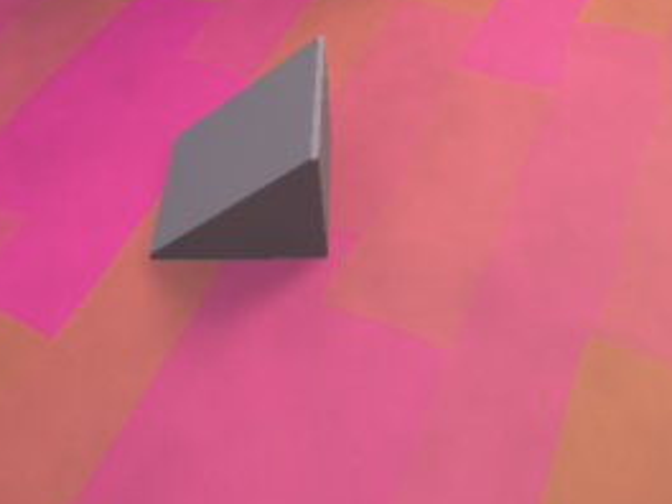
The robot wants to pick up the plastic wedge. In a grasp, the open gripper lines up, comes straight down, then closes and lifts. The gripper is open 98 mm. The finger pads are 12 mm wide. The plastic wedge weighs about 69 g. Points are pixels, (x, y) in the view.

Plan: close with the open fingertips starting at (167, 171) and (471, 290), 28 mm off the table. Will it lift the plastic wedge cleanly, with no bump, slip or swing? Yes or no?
No
